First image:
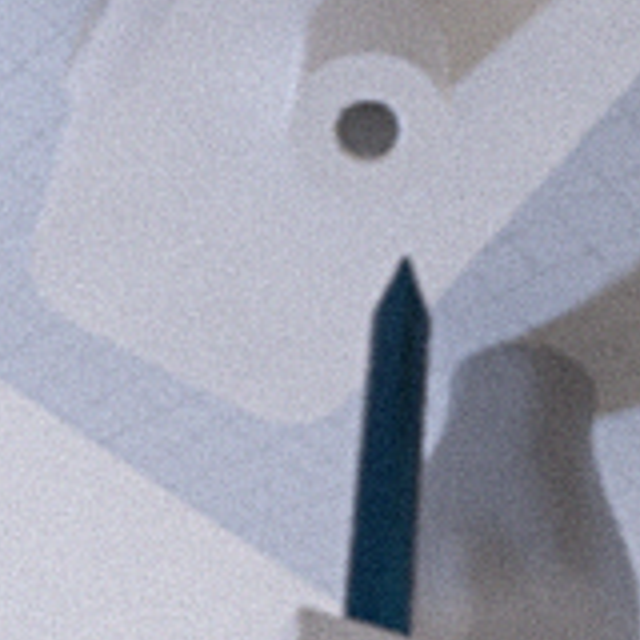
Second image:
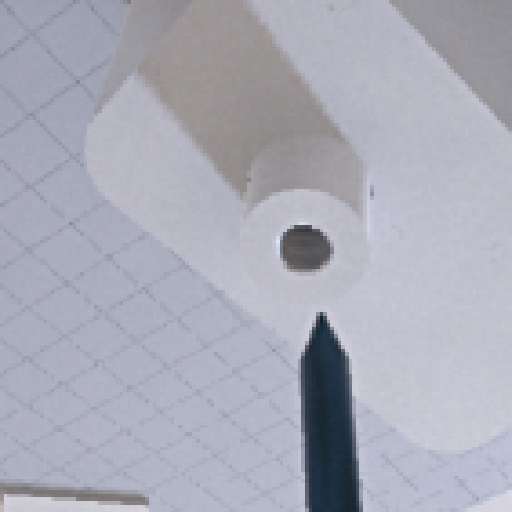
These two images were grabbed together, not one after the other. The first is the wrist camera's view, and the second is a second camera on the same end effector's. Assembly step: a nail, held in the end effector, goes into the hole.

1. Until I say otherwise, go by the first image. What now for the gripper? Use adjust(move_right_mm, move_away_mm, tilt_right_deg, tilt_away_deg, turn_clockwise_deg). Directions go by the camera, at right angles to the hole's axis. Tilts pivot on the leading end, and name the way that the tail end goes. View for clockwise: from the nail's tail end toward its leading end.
adjust(-3.4, -2.1, 3, -5, 0)
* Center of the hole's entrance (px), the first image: [368, 131]
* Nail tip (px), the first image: [406, 258]
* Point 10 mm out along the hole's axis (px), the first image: [366, 194]
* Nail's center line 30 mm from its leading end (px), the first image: [383, 538]
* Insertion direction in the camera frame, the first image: [0.02, -0.77, 0.63]
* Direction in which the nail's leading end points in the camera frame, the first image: [0.07, -0.83, 0.56]
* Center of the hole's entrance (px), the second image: [304, 249]
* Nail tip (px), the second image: [321, 314]
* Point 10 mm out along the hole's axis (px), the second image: [299, 302]
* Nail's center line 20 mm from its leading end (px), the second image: [330, 458]
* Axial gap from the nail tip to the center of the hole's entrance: 16 mm
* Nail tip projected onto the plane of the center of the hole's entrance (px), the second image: [327, 226]
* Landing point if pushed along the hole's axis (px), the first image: [406, 152]
